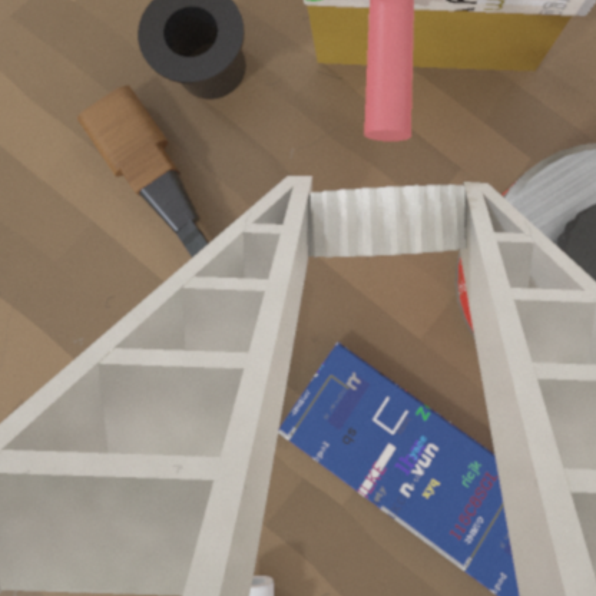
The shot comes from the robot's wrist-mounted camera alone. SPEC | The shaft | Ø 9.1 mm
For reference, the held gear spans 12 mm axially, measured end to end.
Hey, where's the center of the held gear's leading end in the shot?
[385, 190]

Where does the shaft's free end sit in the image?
[387, 135]

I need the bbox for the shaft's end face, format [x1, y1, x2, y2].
[364, 129, 410, 141]

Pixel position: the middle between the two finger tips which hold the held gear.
[386, 210]

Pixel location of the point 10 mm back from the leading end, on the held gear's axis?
[388, 241]

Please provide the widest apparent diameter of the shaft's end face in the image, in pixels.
46 px

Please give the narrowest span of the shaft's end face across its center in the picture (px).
11 px

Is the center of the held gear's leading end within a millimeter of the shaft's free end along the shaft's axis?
no

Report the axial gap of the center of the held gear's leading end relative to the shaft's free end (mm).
10 mm

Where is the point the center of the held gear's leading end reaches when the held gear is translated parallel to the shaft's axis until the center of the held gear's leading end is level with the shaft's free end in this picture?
[386, 141]

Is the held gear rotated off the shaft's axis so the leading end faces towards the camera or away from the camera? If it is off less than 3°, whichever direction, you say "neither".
towards

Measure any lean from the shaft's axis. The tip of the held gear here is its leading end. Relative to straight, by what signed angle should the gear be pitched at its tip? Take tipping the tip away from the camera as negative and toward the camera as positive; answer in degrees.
-8°

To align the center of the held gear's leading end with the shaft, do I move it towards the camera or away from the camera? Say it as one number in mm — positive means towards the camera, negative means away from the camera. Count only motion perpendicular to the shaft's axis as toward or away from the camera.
5

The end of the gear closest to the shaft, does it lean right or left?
It leans left.

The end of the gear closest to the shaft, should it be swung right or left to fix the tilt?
It should be swung right.

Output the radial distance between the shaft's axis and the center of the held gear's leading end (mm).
5 mm
